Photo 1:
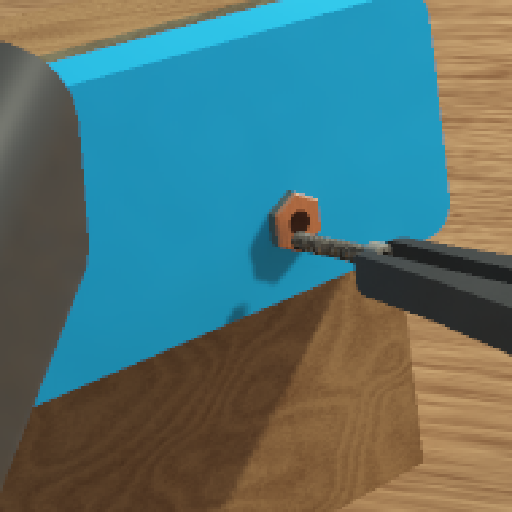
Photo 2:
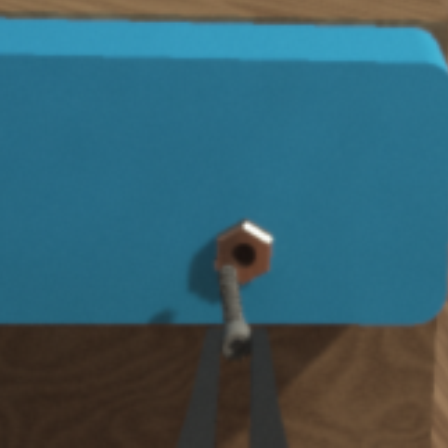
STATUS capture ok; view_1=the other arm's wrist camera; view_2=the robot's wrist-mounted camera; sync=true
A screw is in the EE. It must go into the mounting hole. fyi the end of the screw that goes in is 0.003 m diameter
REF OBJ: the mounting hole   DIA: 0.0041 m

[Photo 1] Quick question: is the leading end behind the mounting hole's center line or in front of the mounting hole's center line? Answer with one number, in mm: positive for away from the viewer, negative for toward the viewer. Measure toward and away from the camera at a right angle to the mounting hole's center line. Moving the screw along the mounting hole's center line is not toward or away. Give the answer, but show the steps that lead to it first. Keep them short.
Photo 1: leading end at [297, 240], mounting hole at [299, 222]
Photo 2: leading end at [227, 274], mounting hole at [243, 255]
Let g be the gap along the axis, d the offset away from photo 1's camera, and s the offset downward in photo 1
s ≈ 2.8 mm
In photo 1 it looks 0.4 mm out along the axis: 0.65 g + 0.76 d - 0.01 s = 0.4
In photo 2 it looks -2.5 mm across the axis (right is positive): 0.87 d - 0.5 s = -2.5
Solving: g = 2.1 mm, d = -1.3 mm
So: -1.3
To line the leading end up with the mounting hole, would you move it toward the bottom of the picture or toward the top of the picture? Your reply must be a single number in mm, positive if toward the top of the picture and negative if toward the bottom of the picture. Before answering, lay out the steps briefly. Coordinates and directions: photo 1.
Leading end at [297, 240], mounting hole at [299, 222]
Gap along the axis ≈ 2.1 mm
Pushed straight in, it lands at [288, 238]
Its miss has a component of 17.9 px toward the bottom of the picture
Scale that way ≈ 6.4 px/mm
Offset = 17.9 / 6.4 = 2.8 mm
So: 2.8
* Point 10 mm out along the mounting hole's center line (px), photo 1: [340, 233]
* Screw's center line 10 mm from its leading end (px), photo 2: [232, 312]
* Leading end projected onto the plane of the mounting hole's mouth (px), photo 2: [227, 267]
